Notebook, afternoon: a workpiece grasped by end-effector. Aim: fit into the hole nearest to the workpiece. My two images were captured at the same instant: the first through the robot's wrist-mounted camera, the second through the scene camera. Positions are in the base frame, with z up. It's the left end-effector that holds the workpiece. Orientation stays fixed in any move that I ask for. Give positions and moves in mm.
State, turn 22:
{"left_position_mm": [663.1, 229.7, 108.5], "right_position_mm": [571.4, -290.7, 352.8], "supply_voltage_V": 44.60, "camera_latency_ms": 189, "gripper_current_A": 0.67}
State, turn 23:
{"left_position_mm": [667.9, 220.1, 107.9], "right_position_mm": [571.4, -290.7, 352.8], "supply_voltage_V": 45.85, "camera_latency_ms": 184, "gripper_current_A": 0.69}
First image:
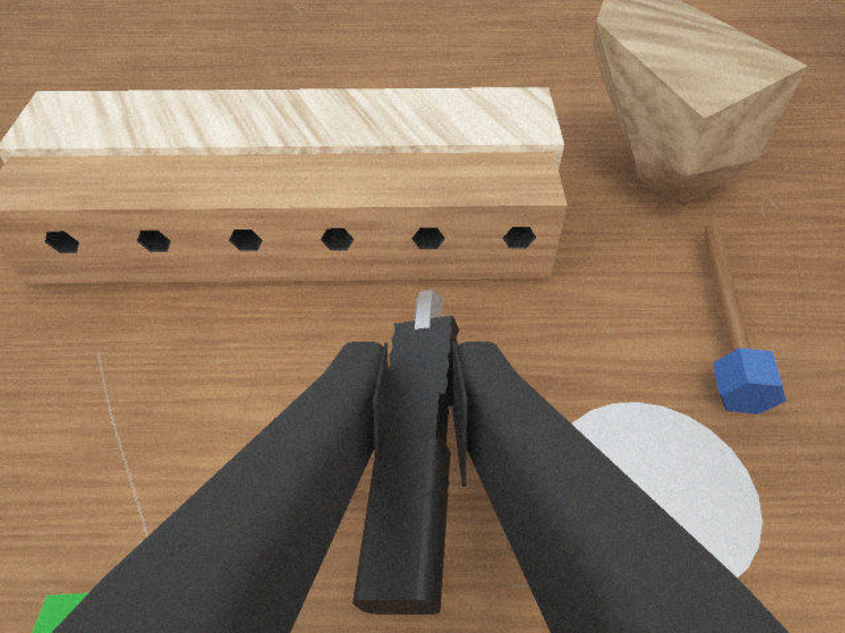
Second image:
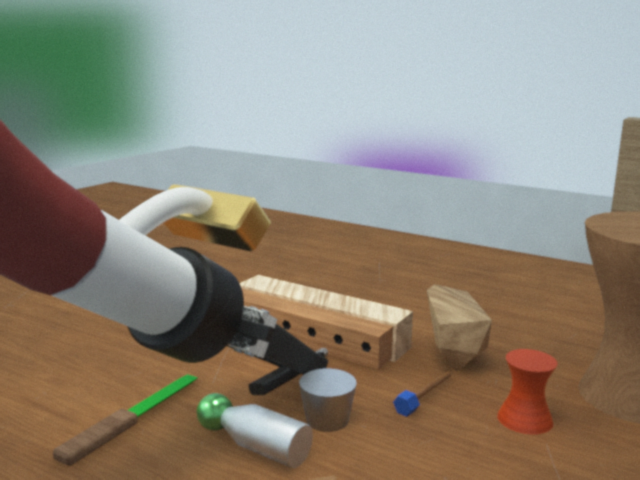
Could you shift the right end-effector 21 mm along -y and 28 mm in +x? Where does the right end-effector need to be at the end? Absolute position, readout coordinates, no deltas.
[599.4, -311.7, 352.8]

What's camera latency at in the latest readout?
184 ms
